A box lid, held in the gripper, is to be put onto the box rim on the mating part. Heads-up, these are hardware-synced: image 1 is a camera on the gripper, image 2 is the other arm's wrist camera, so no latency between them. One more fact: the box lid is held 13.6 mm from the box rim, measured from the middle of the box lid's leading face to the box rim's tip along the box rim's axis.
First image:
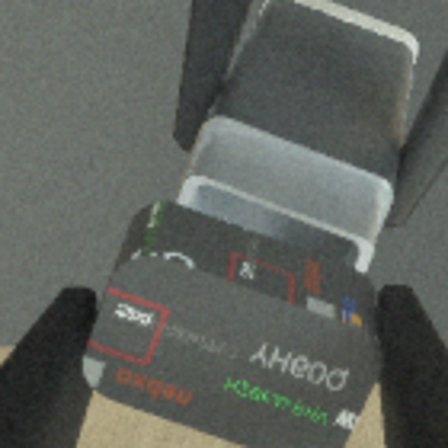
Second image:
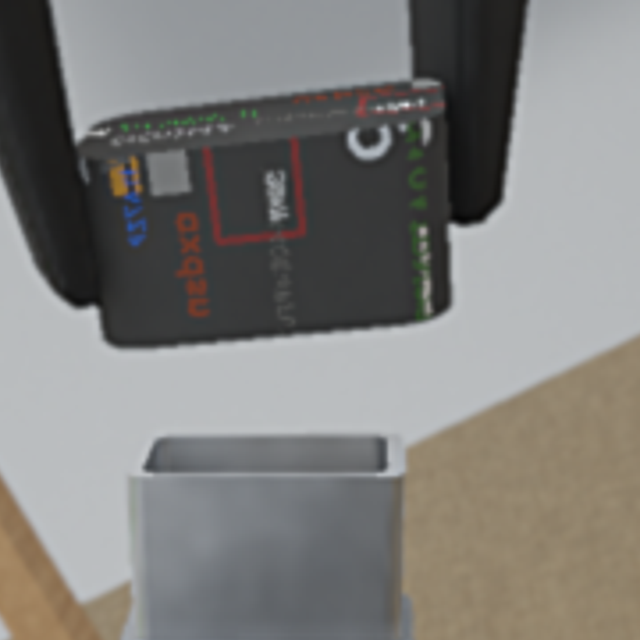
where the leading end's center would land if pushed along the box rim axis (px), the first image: [255, 250]
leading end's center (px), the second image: [278, 305]
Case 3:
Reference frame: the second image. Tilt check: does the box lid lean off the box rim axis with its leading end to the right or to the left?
right
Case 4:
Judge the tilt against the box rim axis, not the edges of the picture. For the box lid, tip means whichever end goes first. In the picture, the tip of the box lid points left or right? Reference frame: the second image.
right
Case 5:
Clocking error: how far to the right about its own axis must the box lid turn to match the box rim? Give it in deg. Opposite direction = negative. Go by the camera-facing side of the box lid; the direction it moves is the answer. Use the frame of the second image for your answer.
1
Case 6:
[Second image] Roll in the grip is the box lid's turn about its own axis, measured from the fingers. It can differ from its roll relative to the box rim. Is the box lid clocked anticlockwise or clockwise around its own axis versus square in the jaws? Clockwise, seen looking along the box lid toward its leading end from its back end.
clockwise
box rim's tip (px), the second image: [267, 454]
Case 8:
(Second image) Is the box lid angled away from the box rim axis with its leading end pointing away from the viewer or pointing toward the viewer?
away
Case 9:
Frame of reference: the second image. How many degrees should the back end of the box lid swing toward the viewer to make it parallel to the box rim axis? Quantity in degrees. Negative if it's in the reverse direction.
-5
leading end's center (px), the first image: [238, 301]
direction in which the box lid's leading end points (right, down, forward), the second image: [0.13, 0.84, 0.52]
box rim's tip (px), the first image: [265, 251]
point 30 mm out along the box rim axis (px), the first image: [224, 373]
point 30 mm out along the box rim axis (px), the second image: [262, 110]
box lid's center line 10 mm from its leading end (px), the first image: [233, 339]
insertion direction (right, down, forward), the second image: [0.03, 0.89, 0.45]
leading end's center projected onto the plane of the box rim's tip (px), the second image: [280, 452]
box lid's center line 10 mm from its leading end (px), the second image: [266, 191]
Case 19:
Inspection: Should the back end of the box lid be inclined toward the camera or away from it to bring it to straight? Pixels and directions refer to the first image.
The back end should be inclined 5° away from the camera.
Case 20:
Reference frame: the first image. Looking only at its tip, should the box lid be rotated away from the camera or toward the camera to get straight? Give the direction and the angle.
Toward the camera, 5°
